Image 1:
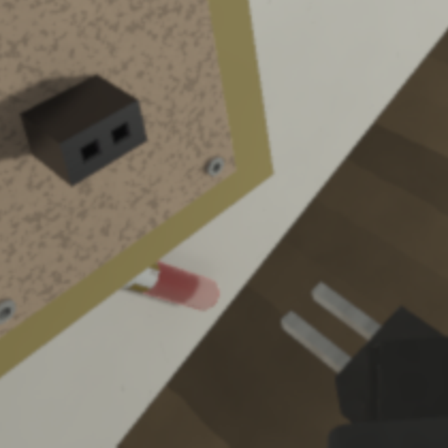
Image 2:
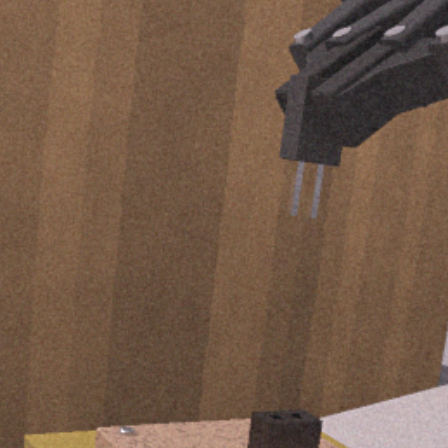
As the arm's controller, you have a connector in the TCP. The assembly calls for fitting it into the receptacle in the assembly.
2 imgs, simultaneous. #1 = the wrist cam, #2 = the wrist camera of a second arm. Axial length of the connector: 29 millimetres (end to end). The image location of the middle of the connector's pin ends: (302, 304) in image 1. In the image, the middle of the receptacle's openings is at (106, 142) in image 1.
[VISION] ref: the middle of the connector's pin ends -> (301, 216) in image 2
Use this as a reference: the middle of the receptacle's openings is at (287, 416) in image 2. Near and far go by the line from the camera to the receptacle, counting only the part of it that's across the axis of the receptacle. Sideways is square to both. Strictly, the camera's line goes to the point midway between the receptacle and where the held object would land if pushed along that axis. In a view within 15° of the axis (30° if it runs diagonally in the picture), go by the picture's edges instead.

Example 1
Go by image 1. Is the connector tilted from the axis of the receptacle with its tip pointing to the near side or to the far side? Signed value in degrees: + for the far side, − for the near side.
1
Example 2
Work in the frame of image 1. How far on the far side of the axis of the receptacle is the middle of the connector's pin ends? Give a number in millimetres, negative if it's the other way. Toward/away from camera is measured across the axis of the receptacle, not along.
4
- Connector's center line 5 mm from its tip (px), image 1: (331, 326)
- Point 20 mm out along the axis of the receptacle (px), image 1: (185, 198)
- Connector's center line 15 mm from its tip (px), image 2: (311, 145)
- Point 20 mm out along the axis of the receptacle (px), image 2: (300, 325)
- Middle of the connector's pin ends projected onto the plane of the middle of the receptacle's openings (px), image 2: (275, 409)
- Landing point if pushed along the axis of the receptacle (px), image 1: (113, 166)
